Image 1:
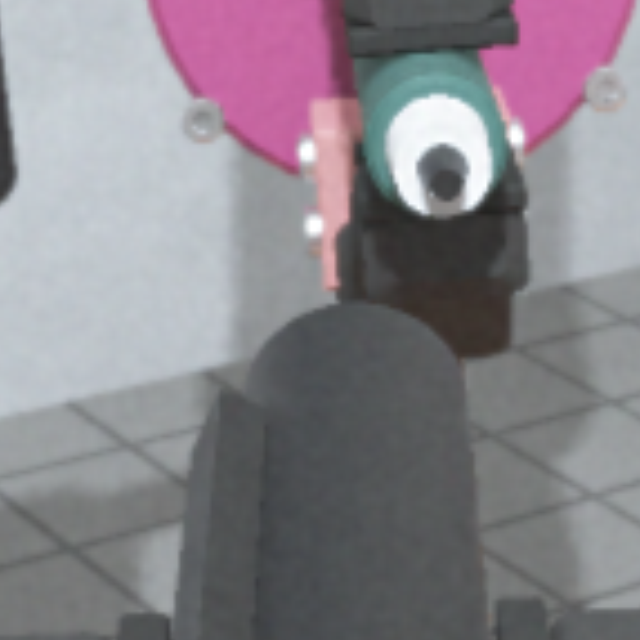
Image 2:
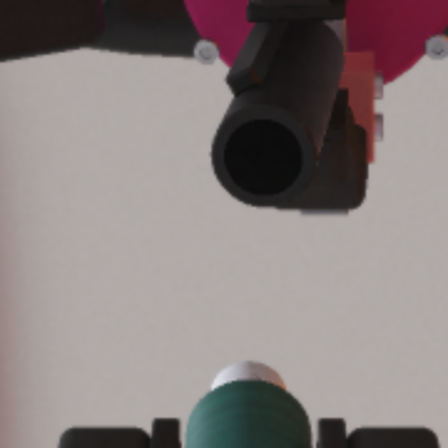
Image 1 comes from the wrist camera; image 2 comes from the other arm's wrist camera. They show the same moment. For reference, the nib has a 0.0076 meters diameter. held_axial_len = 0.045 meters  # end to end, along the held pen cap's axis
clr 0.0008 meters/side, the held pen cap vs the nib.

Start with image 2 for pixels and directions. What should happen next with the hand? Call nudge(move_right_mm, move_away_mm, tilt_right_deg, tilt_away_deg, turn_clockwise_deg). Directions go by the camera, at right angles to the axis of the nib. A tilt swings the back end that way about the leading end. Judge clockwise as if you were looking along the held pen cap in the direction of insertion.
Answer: nudge(-1.8, 7.6, -7, 2, 0)
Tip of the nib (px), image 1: (446,185)
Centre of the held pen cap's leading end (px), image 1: (355,405)
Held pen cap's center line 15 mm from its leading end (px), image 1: (356,531)
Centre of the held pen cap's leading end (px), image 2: (263,157)
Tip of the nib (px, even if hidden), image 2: (248,373)
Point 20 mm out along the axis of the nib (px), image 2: (248,294)
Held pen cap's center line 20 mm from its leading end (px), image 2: (281,109)
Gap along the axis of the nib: 44 mm
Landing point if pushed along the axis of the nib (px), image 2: (267,296)
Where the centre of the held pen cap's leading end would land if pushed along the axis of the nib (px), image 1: (339,217)
